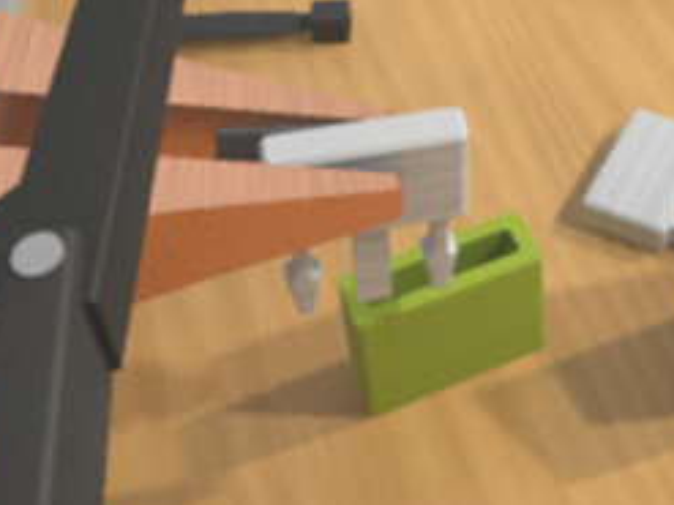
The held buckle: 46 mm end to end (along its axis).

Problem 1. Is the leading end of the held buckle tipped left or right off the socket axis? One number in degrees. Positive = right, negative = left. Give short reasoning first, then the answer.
Leading end at (372,289)
30 mm back along its center line: (367,192)
If it were straight, that would be at (359,192)
The difference has a component of 8.1 px right
At about 5.19 px/mm, that's 8.1 / 5.19 = 1.6 mm
Its top leans asin(1.6 / 30) = 3° that way, so its leading end points left
Answer: -3
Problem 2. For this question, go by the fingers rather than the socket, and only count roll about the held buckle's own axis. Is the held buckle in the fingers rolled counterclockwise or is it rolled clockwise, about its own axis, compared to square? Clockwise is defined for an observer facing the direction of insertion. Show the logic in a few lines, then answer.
Across its leading end, its midline runs from (297,303) to (446,275)
Square in the fingers, that would run from (296,297) to (447,281)
So it's rolled about 5° counterclockwise
Answer: counterclockwise
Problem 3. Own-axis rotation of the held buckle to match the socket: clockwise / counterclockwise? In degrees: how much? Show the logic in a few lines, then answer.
Across its leading end, its midline runs from (297,303) to (446,275)
Matched to the socket, that would run from (299,314) to (442,265)
So it's rolled about 10° clockwise
Answer: counterclockwise, 10°
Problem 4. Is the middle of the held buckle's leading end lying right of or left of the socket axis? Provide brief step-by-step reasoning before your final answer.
Leading end at (372,289), socket at (440,266)
Gap along the axis ≈ 11.2 mm
Pushed straight in, it lands at (377,322)
Its miss has a component of 69.1 px left
Scale that way ≈ 4.62 px/mm
Offset = 69.1 / 4.62 = 15.0 mm
Answer: left
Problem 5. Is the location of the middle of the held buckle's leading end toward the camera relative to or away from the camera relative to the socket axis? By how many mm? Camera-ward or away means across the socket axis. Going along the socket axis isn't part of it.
toward, 12.0 mm
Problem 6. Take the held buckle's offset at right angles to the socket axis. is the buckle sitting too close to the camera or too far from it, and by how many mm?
too close to the camera, 12.0 mm
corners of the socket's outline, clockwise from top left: (357,283), (508,226), (521,250), (368,309)
